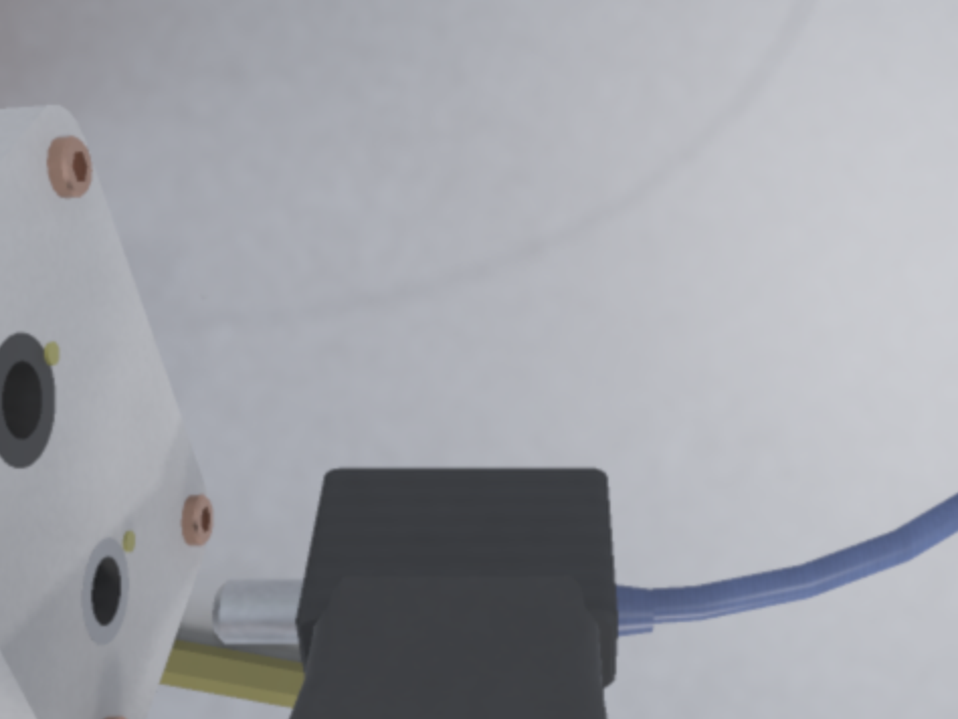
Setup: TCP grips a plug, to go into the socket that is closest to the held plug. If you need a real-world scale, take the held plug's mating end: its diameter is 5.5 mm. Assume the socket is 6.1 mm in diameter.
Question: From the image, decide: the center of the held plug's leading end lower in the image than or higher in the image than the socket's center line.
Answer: Lower
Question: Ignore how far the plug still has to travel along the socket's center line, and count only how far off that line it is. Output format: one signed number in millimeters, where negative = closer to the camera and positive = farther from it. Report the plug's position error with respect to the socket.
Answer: 1
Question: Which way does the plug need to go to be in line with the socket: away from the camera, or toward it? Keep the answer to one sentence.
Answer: It needs to go toward the camera.
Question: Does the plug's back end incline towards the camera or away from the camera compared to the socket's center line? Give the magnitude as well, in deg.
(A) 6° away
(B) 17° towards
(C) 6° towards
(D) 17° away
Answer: A
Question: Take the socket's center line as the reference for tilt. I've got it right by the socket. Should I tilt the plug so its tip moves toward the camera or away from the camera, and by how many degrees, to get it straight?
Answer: Tip away from the camera, 6°
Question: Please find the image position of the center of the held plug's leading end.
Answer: [218, 610]
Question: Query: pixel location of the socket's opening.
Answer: [106, 590]
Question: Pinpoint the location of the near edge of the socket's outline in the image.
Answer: [90, 590]
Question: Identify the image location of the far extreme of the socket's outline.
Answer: [120, 590]
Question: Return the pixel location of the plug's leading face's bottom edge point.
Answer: [216, 633]
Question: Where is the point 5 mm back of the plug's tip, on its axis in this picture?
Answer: [273, 610]
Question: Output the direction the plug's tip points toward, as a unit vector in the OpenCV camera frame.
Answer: [-1.00, 0.00, 0.01]
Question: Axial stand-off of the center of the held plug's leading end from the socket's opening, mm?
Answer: 10 mm
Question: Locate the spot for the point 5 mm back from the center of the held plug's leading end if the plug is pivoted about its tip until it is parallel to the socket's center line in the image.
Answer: [272, 609]
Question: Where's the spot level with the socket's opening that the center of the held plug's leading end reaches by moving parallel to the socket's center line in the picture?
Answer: [108, 613]
